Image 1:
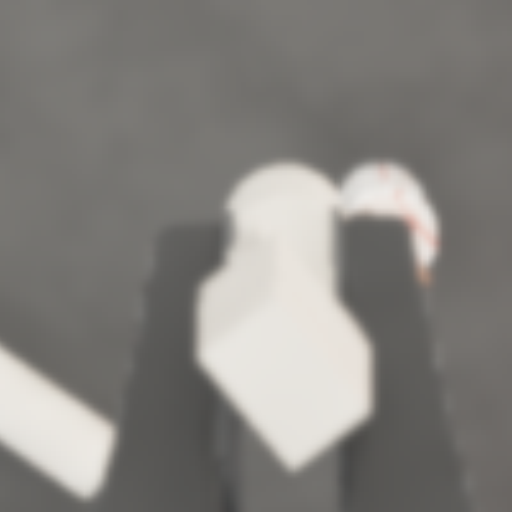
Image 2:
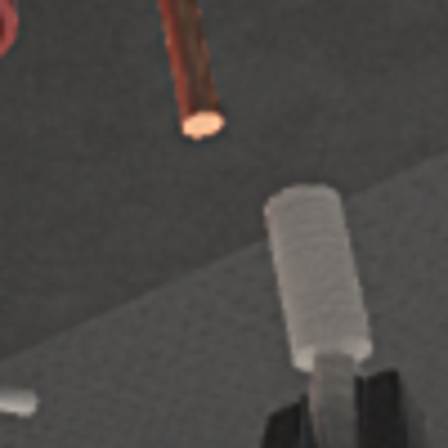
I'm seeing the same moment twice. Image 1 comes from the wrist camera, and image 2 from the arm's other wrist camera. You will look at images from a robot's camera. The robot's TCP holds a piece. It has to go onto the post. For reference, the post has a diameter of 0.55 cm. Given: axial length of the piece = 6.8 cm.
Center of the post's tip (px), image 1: [396, 279]
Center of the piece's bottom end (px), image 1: [286, 226]
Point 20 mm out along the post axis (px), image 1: [401, 304]
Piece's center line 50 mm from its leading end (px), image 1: [284, 327]
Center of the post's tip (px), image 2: [202, 125]
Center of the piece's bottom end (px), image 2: [301, 203]
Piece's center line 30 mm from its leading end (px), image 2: [344, 407]
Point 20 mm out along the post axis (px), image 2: [229, 252]
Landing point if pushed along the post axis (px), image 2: [280, 119]
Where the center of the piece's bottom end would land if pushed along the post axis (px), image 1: [289, 214]
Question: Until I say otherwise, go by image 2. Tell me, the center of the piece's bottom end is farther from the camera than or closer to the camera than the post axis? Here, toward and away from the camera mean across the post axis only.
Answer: Farther
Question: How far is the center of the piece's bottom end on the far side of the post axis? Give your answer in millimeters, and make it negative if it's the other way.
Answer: +3.2
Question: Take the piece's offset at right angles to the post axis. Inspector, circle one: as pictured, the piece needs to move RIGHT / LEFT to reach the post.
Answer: Left
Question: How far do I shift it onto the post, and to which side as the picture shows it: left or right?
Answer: 10.8 mm to the left
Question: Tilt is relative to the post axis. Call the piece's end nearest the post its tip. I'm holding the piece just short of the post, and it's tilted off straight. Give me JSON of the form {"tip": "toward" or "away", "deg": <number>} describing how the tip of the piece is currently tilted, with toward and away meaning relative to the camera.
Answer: {"tip": "away", "deg": 2}
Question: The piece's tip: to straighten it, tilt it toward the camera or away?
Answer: Toward, by 2°.
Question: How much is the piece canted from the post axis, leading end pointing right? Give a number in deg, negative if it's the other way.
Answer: +2
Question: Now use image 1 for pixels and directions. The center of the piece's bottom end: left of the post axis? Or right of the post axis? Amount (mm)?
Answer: Left, 9.6 mm
